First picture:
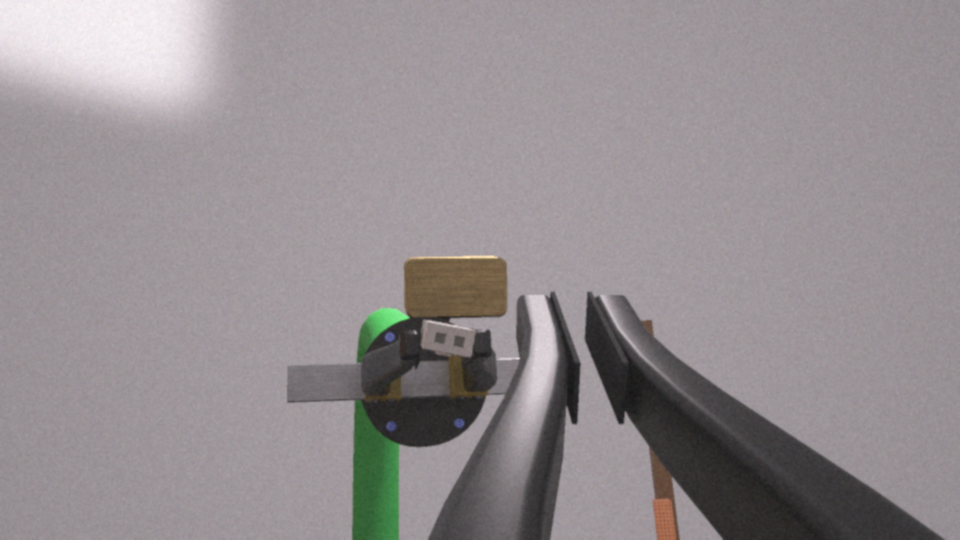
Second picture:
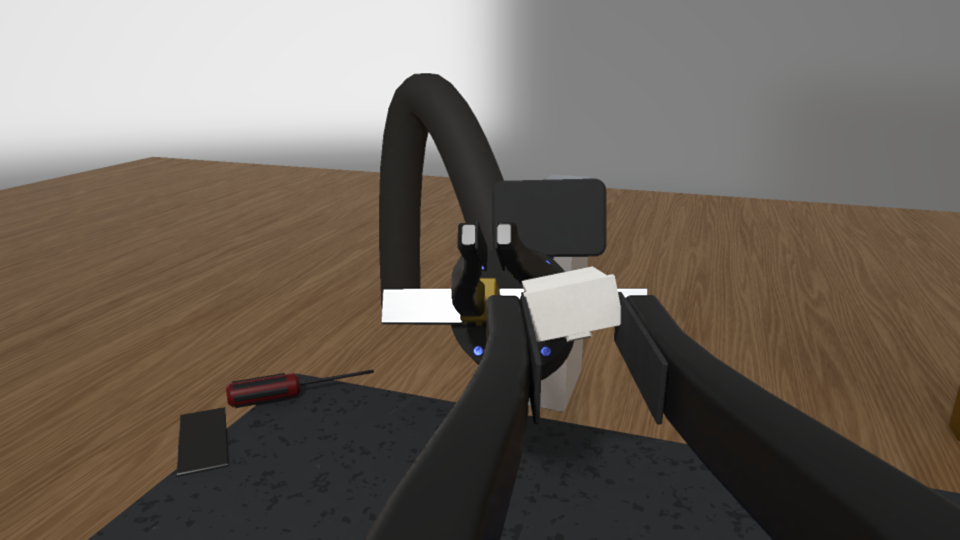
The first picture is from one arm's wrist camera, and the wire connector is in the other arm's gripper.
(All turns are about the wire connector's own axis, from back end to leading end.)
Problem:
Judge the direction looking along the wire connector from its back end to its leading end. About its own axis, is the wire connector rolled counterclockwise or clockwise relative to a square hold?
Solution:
counterclockwise
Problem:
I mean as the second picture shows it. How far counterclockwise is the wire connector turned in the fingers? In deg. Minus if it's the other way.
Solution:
+12
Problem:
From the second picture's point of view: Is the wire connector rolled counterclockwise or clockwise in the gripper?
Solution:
counterclockwise
